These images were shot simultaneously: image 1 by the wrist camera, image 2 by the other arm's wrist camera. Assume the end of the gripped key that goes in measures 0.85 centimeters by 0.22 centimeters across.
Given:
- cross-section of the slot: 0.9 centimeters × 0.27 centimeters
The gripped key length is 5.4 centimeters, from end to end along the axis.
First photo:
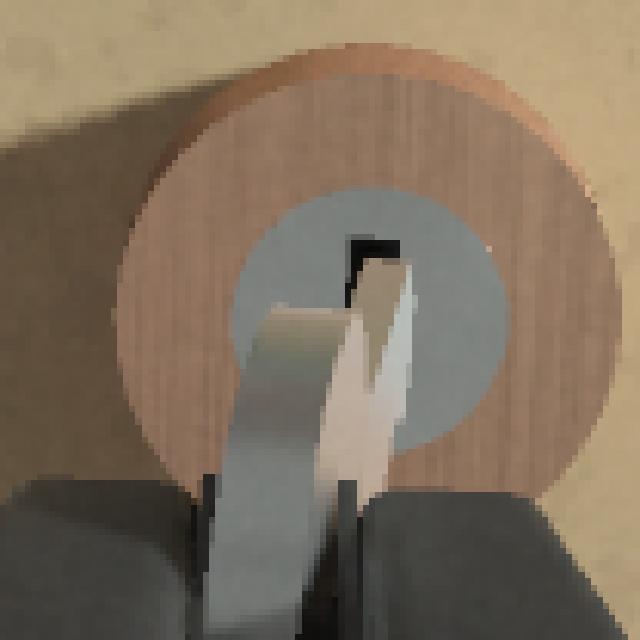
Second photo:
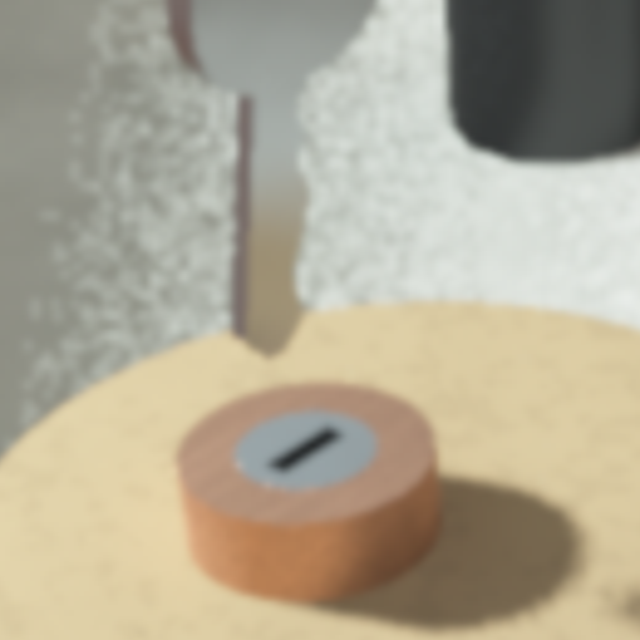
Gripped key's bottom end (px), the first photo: (390, 325)
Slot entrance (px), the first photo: (369, 321)
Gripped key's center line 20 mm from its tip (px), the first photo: (347, 467)
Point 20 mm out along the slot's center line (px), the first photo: (375, 423)
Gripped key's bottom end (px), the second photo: (268, 351)
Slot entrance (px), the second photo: (306, 450)
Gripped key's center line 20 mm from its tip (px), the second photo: (275, 165)
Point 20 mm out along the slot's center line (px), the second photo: (287, 273)
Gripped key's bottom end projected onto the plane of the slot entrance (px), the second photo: (281, 460)
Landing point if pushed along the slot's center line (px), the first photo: (386, 269)
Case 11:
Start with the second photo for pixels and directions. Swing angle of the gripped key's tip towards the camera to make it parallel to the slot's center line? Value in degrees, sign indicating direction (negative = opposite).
1.8
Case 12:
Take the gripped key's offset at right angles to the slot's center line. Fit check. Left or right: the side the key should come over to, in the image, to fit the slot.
Right
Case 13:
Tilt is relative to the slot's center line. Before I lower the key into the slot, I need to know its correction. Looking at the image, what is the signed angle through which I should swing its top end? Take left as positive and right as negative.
7.5°
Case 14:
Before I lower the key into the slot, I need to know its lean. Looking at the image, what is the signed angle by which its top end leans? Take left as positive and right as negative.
-7.5°
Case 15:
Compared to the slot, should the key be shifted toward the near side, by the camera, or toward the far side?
Toward the far side, 1 mm.
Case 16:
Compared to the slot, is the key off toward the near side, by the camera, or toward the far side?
Toward the near side, 1 mm.
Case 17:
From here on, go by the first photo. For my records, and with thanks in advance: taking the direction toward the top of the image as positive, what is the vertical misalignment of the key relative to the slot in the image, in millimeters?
+3 mm
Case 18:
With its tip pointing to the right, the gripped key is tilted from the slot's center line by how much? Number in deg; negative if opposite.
6.5
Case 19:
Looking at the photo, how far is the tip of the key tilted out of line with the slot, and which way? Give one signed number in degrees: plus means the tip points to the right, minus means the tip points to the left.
6.5°
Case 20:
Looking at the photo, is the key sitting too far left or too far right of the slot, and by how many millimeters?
Too far right, 1 mm
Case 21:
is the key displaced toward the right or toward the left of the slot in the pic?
toward the right
